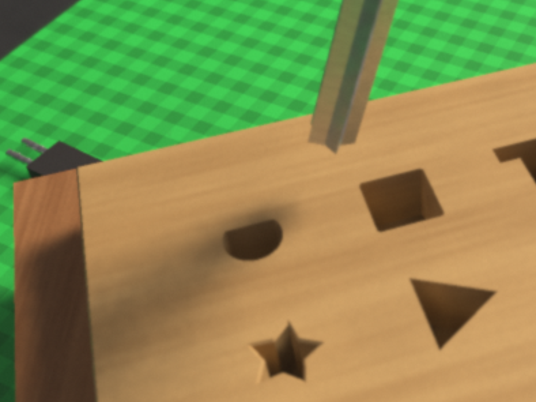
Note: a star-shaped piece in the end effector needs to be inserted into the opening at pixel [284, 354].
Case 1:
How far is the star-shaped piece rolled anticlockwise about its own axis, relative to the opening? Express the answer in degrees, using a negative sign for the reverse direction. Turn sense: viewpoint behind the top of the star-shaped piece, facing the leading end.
-19

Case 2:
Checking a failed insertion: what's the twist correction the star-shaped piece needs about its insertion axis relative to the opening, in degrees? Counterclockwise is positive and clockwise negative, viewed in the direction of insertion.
19°

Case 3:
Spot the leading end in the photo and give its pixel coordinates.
(329,139)

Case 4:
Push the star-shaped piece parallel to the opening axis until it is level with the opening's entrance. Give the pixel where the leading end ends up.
(335,186)

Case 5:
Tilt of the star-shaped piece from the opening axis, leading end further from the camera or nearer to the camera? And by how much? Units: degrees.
nearer, 3°

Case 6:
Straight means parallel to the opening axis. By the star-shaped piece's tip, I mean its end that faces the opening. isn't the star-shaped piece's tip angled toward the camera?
yes

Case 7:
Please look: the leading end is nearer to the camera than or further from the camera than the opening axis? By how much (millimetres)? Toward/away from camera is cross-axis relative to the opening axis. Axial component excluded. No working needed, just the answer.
further, 33.1 mm

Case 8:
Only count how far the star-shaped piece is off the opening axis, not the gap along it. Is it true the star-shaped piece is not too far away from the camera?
No

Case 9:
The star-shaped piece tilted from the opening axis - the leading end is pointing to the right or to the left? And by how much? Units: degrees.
left, 18°

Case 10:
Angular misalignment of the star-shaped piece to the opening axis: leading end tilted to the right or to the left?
left

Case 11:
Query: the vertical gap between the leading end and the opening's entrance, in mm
11.8 mm

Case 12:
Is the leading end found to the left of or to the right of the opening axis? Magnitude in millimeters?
right, 12.9 mm

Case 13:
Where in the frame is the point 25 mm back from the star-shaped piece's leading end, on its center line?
(364,11)

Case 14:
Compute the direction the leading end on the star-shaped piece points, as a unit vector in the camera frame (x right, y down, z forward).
[-0.29, 0.73, 0.62]
